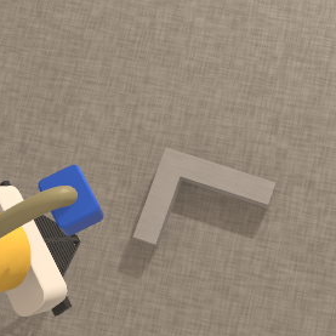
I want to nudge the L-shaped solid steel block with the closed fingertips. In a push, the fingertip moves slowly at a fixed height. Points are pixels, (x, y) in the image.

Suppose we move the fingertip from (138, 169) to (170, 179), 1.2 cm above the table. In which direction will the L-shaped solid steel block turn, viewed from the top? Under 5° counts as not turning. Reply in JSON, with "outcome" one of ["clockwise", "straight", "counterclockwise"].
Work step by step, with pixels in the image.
In the image, it goes mostly right.
The center of mass is at (194, 189).
The push's line passes through the center of mass.
Pushing right, through the center of mass, slides it with almost no turn.
Answer: {"outcome": "straight"}
